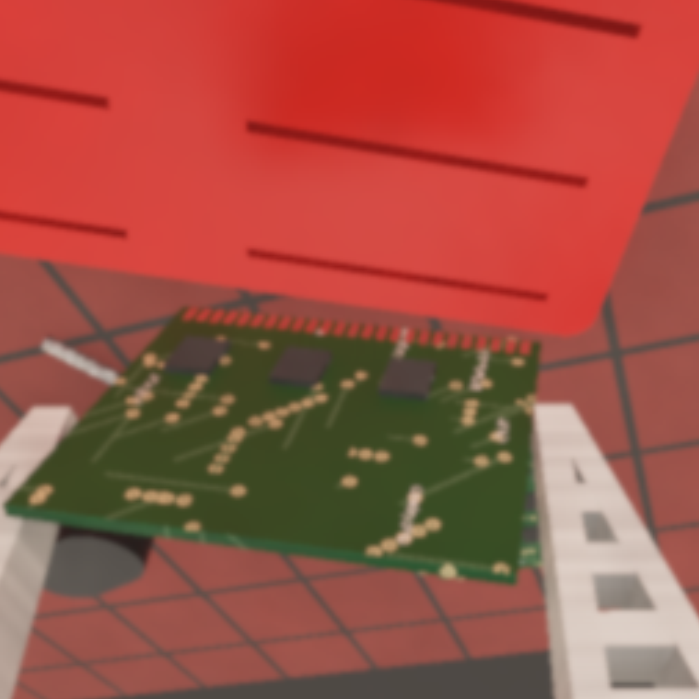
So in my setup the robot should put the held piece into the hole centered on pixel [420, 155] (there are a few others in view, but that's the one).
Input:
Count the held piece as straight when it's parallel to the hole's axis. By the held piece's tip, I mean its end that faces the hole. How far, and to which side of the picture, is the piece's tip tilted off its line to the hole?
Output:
9° to the right
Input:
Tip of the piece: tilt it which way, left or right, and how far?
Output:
9° to the left
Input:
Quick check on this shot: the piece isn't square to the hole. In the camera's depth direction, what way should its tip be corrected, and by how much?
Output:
Toward the camera, 12°
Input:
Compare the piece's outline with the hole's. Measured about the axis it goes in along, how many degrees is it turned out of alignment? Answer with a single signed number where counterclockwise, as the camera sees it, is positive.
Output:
+9 degrees
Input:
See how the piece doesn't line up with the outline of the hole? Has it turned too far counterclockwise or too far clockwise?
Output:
counterclockwise
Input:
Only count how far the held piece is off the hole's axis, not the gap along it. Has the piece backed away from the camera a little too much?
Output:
Yes
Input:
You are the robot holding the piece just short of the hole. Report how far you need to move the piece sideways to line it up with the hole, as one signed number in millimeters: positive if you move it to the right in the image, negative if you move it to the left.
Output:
+6.1 mm
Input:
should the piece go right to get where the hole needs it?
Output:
yes
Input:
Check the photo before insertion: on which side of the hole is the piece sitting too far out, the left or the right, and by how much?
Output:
The left, 6.1 mm
